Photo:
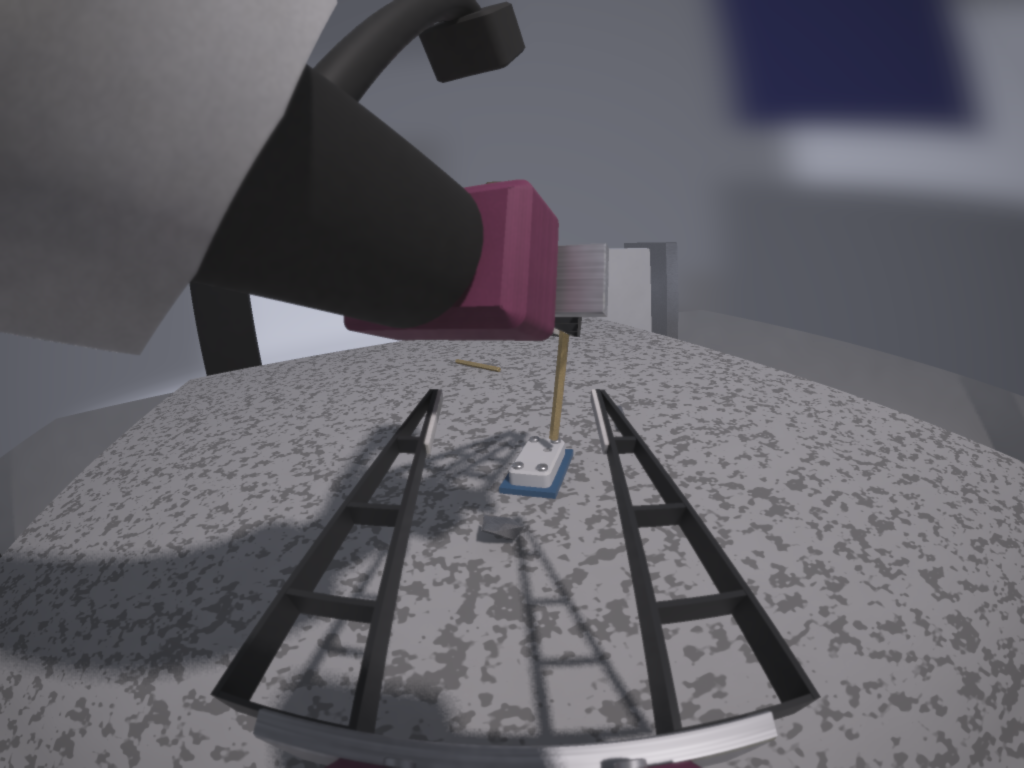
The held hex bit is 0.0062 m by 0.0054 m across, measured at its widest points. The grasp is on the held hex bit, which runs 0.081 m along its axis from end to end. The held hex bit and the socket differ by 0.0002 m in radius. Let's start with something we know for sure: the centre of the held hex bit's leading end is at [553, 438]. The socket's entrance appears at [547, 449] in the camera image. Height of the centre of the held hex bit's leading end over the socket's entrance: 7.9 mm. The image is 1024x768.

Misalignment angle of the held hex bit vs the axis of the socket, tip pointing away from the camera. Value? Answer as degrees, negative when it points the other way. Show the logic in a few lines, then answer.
If it were straight, the held hex bit would be seen about 65° from end-on
It's seen about 61° from end-on
Its back end leans 65 - 61 = 4° nearer to the camera, so its tip points further from the camera
Final answer: 4

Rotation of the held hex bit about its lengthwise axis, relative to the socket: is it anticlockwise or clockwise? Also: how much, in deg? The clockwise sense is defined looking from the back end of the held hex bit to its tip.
Can't tell exactly from this view: somewhere between 36° clockwise and 12° anticlockwise. A closer look or another angle would help.

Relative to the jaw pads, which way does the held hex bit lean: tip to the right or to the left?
Left
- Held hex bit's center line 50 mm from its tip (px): [561, 365]
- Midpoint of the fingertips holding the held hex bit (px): [567, 333]
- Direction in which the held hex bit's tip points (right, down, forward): [-0.05, 0.92, 0.38]
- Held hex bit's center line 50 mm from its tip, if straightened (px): [550, 363]
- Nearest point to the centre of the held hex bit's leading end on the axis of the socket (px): [547, 439]
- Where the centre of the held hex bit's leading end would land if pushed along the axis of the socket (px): [554, 449]
